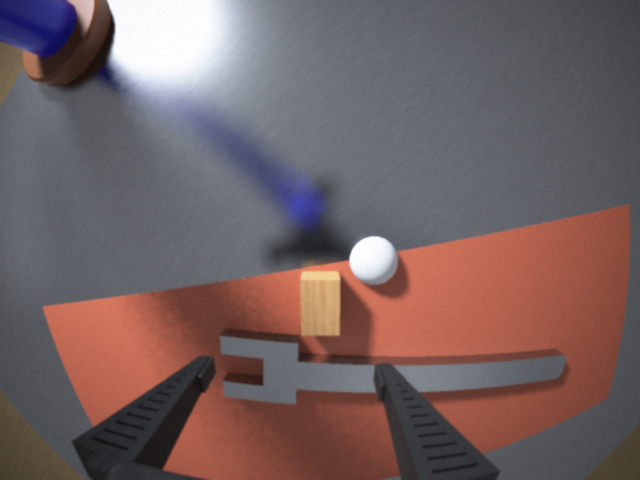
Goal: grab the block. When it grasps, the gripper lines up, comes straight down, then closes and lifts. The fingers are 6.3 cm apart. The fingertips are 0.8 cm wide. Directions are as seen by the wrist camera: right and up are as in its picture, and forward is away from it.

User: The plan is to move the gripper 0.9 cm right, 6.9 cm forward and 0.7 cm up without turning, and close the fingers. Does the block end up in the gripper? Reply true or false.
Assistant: false

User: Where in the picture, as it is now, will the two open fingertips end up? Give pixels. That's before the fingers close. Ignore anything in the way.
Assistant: [264, 312] and [370, 314]
